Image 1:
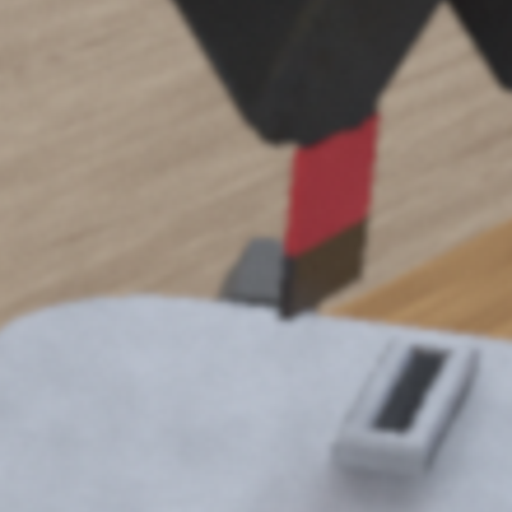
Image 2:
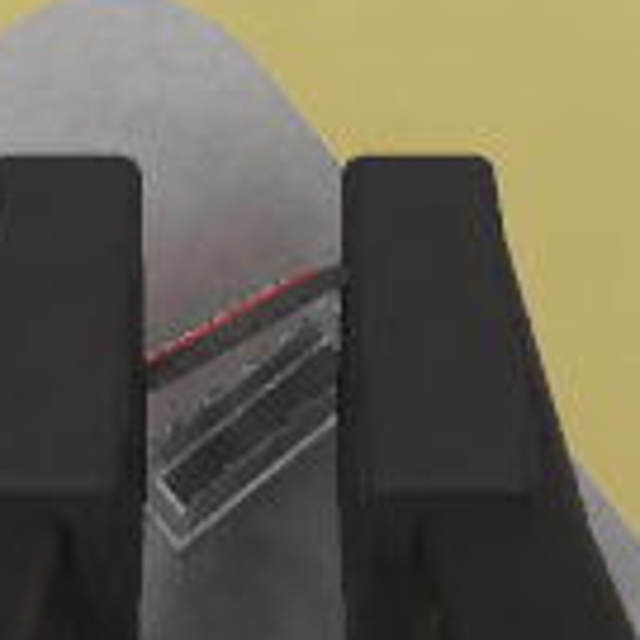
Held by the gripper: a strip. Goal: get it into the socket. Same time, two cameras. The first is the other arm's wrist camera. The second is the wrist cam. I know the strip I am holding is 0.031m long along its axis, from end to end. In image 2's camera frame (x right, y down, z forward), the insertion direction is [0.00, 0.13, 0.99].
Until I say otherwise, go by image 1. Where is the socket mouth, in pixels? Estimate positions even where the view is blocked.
(409, 388)

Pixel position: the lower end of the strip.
(320, 298)

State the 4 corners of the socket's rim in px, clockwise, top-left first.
(413, 346), (448, 351), (404, 433), (368, 427)

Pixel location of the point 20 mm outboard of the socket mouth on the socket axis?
(442, 56)

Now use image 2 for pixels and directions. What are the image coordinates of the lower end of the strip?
(210, 329)

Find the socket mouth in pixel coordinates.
(256, 424)

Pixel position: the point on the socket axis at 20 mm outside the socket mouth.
(258, 464)

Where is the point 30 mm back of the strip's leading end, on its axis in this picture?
(260, 324)

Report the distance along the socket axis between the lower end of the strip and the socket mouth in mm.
4.3 mm

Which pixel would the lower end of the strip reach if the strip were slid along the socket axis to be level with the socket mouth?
(211, 324)

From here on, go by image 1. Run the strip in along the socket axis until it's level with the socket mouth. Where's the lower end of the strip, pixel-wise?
(315, 365)

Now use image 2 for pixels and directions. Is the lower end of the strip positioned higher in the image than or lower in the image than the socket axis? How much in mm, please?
Higher, 5.6 mm

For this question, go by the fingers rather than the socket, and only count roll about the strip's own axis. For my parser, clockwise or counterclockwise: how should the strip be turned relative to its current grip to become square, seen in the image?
clockwise

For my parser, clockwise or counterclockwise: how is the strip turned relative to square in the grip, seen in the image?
counterclockwise

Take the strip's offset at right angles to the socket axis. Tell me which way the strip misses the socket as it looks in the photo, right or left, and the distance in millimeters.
Left, 2.6 millimeters

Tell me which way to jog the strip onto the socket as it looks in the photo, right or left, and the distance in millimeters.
Right, 2.6 millimeters

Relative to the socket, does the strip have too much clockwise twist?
Yes.

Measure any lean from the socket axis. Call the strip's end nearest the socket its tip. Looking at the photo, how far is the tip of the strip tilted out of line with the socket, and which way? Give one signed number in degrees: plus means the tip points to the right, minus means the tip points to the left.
-4.9°

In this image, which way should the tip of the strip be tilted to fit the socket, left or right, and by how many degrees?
Right, 4.9 degrees

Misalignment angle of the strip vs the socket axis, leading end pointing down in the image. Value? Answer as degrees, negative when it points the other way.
3.9

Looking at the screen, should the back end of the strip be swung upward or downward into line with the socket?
downward
